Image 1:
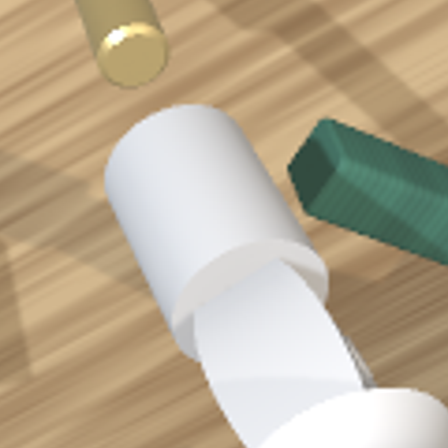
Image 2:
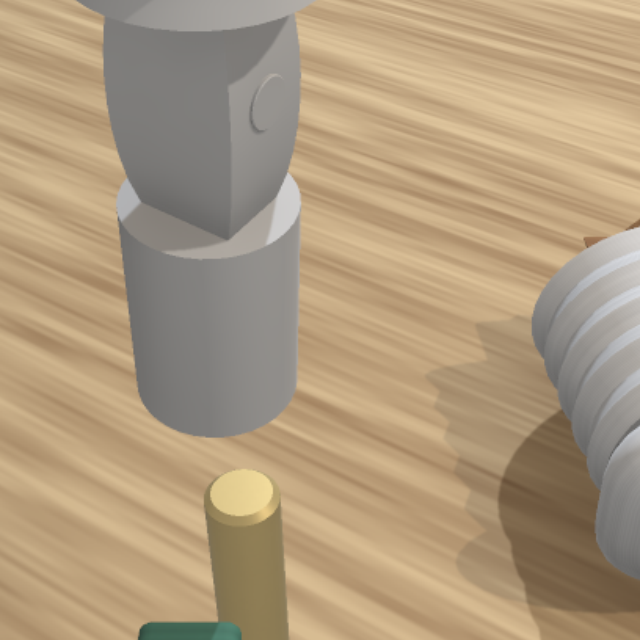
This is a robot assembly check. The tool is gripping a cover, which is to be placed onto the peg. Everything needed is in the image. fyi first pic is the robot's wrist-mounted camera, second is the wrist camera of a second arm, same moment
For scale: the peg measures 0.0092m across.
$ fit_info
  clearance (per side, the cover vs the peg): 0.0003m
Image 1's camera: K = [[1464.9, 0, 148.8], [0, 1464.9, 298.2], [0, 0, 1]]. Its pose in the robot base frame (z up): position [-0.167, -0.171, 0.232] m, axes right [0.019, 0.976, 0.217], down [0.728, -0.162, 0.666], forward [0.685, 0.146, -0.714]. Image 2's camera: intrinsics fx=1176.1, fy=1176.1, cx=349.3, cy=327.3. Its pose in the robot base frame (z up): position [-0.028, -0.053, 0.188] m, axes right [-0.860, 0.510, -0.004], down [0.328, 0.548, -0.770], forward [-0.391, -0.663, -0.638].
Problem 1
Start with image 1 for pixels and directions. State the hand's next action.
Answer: Tilt the cover's rear end 5 deg left, pivoting on its leading end. Shift the cover 2 mm to the near side. Then slide it straight on.
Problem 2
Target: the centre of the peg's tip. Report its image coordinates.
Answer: (135,60)
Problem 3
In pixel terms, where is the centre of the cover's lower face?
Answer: (175,166)
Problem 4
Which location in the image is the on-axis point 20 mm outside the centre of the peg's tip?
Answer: (172,158)
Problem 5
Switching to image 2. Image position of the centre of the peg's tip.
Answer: (241,492)
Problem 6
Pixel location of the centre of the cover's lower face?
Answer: (217,379)
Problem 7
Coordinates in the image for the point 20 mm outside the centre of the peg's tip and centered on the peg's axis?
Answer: (230,366)
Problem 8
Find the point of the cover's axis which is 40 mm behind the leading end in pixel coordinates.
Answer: (202,51)
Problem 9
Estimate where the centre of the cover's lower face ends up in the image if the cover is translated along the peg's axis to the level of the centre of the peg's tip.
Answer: (230,500)
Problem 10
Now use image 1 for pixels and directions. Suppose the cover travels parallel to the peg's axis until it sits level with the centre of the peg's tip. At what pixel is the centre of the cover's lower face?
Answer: (139,71)
